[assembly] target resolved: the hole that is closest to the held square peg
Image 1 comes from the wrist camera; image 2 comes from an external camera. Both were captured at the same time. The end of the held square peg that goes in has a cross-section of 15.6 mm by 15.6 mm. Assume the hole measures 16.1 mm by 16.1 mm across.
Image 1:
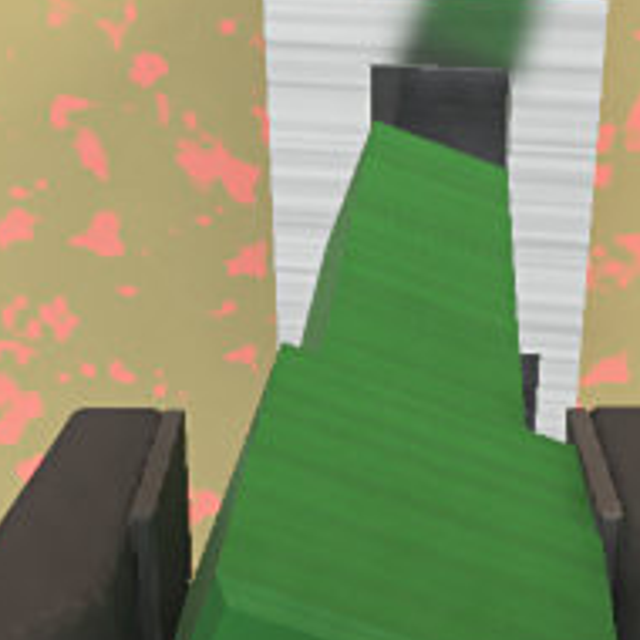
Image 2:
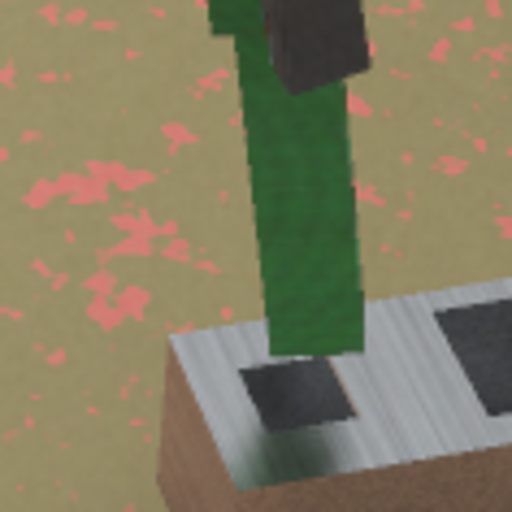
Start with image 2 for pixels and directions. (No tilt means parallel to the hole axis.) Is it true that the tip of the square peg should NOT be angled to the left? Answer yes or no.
no
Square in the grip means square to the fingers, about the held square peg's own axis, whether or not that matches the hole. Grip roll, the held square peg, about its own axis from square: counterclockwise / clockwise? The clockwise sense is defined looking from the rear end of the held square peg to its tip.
Clockwise
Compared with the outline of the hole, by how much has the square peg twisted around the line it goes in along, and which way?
Clockwise, 19°.
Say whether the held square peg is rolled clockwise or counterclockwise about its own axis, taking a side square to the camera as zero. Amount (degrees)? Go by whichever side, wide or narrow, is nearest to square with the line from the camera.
Clockwise, 4°
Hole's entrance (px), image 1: (437, 134)
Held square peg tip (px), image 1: (415, 207)
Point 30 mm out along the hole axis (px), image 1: (406, 255)
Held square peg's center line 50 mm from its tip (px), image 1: (393, 405)
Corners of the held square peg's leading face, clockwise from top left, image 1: (373, 118), (508, 169), (455, 292), (325, 245)
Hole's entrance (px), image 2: (298, 391)
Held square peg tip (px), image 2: (317, 326)
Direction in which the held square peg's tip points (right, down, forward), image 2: [0.18, 0.76, 0.63]
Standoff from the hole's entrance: 0.0158 m
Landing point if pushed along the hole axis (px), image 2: (309, 392)
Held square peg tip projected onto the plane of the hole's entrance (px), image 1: (431, 147)
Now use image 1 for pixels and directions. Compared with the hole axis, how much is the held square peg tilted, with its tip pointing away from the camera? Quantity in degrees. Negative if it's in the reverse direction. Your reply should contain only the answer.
9
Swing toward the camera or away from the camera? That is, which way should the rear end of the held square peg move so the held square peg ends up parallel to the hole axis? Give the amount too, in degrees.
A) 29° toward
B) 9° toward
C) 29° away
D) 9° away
D
